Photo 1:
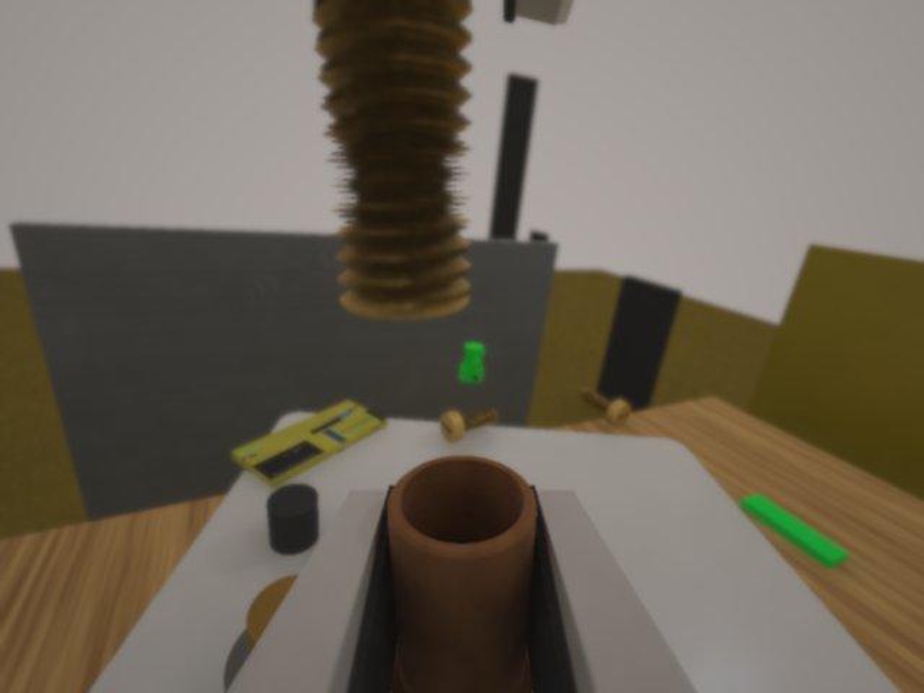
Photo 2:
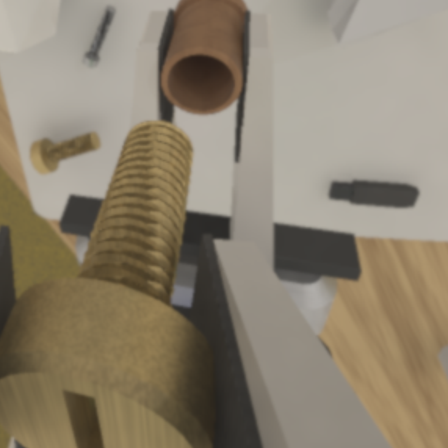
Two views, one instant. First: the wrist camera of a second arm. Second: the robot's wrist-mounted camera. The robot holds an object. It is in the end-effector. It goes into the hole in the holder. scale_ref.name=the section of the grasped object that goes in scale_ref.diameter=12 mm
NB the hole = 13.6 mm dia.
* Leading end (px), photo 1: (406, 302)
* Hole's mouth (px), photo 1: (462, 496)
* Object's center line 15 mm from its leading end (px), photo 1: (398, 121)
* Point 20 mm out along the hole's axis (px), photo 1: (462, 321)
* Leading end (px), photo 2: (158, 146)
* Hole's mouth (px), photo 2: (200, 83)
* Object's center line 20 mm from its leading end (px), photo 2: (136, 239)
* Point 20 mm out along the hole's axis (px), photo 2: (190, 144)
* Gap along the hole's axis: 2.2 cm
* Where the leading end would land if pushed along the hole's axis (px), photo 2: (175, 81)
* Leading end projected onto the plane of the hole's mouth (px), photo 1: (415, 495)

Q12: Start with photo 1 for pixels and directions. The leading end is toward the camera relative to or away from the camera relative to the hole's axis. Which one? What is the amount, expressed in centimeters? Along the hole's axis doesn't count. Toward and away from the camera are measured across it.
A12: 0.0 cm

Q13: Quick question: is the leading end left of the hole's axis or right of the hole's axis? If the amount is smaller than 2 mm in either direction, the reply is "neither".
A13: Left

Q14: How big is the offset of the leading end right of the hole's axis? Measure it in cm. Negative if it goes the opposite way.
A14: -0.5
